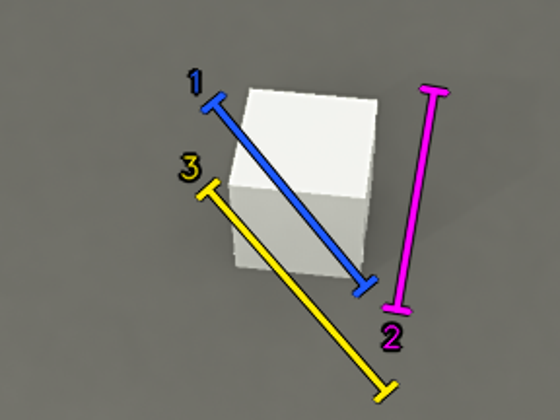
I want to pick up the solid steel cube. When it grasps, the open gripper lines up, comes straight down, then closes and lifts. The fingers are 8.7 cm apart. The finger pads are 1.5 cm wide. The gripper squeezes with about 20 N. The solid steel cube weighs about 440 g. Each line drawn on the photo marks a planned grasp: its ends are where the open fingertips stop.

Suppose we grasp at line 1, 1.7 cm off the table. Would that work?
Yes
